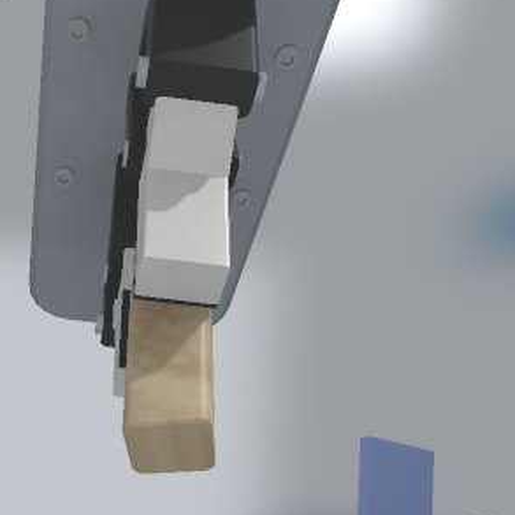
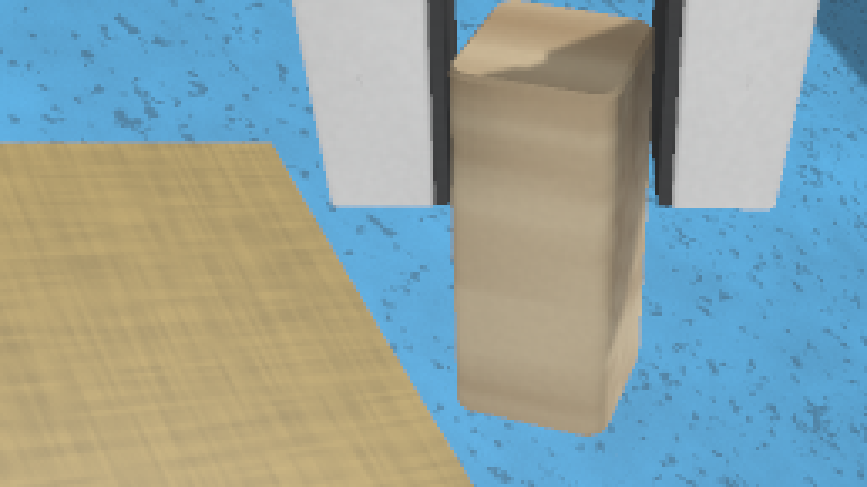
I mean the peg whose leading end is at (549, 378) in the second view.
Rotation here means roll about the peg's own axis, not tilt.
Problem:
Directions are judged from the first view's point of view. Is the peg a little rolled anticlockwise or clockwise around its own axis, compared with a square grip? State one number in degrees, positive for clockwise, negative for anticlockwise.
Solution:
-18
